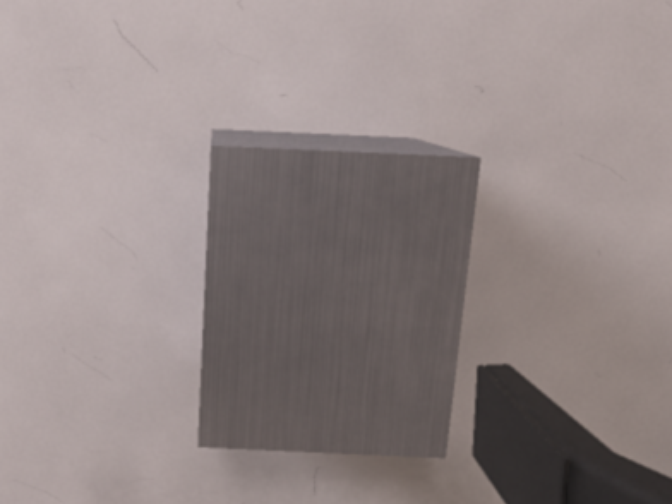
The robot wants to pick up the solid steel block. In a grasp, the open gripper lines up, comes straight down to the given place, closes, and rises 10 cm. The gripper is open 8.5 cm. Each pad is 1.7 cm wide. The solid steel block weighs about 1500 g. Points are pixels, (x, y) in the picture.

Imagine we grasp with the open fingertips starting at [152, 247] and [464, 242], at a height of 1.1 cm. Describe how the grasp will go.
It's held firmly, and lifts cleanly.
